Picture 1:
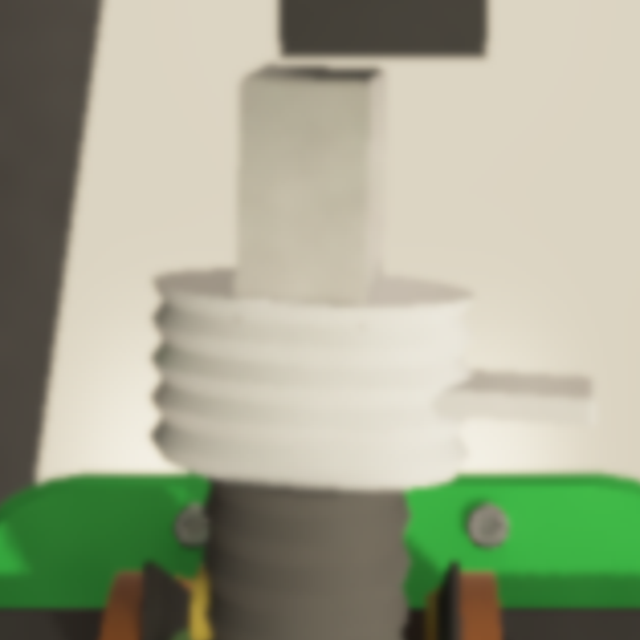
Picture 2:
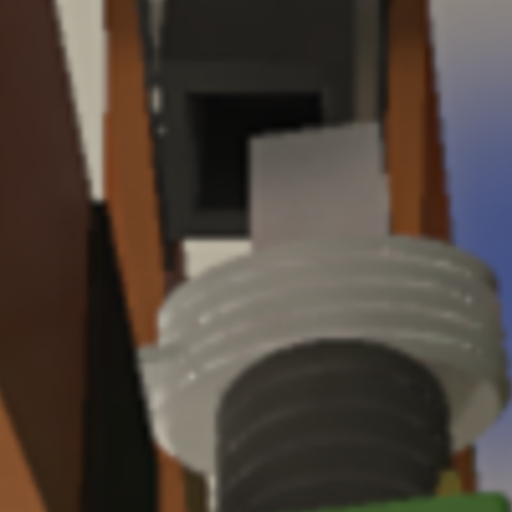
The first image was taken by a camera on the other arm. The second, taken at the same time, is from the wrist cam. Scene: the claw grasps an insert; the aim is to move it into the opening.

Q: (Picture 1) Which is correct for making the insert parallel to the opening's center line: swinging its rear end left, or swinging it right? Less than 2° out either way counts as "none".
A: none

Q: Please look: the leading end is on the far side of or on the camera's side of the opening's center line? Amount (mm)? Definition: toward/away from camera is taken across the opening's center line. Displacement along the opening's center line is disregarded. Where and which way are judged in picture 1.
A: Camera's side, 1 mm

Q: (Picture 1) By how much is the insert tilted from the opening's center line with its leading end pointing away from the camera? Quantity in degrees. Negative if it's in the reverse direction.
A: 0
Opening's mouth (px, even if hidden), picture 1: (383, 47)
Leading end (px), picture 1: (316, 72)
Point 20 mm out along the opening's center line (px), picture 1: (383, 383)
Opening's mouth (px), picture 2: (258, 154)
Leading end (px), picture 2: (323, 184)
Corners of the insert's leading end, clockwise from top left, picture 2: (251, 135), (378, 118), (392, 231), (271, 246)
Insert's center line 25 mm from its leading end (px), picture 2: (333, 445)
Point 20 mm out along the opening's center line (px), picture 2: (249, 354)
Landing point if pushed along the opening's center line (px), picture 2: (323, 172)
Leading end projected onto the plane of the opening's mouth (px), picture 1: (316, 49)

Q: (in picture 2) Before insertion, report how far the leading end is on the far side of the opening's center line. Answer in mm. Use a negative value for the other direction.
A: +1
